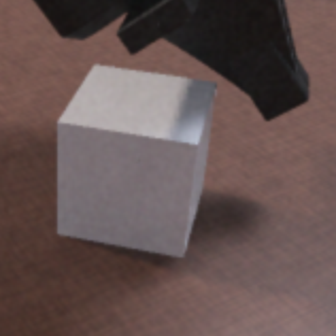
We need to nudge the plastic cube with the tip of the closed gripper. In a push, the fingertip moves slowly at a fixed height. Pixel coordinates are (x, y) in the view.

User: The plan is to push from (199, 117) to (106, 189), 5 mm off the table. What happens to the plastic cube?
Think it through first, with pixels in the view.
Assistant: In the view, it goes mostly left.
The center of mass is at (137, 158). Projected to the push's height, it's at (134, 194).
The push's line passes above the center of mass.
Pushing left, above the center of mass, turns it counterclockwise.
Answer: It slides, and turns counterclockwise by about 25° (seen from above).
